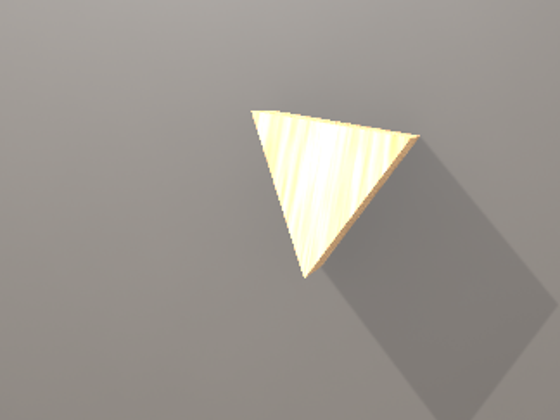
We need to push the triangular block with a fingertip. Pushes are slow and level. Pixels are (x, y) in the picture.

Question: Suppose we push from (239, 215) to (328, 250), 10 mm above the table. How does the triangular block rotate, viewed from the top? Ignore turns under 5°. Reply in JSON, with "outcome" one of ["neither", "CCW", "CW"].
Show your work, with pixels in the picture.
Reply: In the picture, it goes mostly right.
The center of mass is at (330, 173).
The push's line passes below the center of mass.
Pushing right, below the center of mass, turns it counterclockwise.
Answer: {"outcome": "CCW"}
